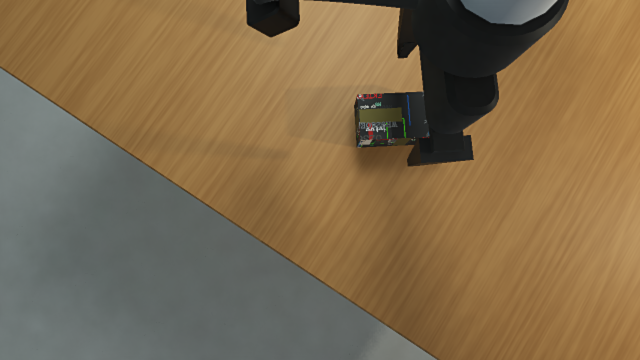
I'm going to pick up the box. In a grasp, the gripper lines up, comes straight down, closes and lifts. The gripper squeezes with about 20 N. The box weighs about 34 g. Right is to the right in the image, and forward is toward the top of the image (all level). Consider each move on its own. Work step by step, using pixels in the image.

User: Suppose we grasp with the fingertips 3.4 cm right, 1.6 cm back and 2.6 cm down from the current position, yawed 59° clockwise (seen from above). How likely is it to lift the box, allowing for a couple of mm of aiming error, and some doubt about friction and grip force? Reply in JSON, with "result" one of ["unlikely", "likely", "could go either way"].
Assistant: Open fingertips: [397, 158] and [474, 105]
Their height above the table: 3.0 cm
Way in: clear.
The fingers overlap it by 0.5 cm from their tips.
They meet a corner or a slope.
That's too steep for friction to hold.
Answer: {"result": "unlikely"}

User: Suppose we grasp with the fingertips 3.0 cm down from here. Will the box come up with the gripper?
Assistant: Open fingertips: [396, 71] and [404, 164]
Their height above the table: 2.6 cm
Way in: clear.
The fingers overlap it by 0.9 cm from their tips.
Width at the pads: 4.5 cm
Once gripped, the pads press on it head-on.
Weight: about 34 g
Center of mass: [398, 120], 0.1 cm horizontally from the middle of where it's gripped
The pads can hold that.
Answer: Yes.

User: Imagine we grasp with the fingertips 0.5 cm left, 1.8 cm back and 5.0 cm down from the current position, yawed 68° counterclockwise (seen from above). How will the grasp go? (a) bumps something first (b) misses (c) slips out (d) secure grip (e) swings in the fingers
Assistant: Open fingertips: [348, 125] and [435, 153]
Their height above the table: 0.6 cm
Way in: clear.
The fingers overlap it by 2.9 cm from their tips.
They meet a corner or a slope.
That's too steep for friction to hold.
Answer: c

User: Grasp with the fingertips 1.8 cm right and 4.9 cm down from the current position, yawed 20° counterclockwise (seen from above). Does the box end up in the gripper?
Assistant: Open fingertips: [394, 82] and [433, 163]
Their height above the table: 0.7 cm
Way in: clear.
The fingers overlap it by 2.8 cm from their tips.
Width at the pads: 5.2 cm
Once gripped, the pads press on it about 15° from head-on.
Weight: about 34 g
Center of mass: [398, 120], 1.7 cm horizontally from the middle of where it's gripped
The pads can hold that.
Answer: Yes.

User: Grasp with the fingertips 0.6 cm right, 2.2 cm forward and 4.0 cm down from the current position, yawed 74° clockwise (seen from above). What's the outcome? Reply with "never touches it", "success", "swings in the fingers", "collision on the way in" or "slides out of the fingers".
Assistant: Open fingertips: [360, 113] and [446, 84]
Their height above the table: 1.6 cm
Way in: a finger hits the box at [362, 112].
Answer: collision on the way in
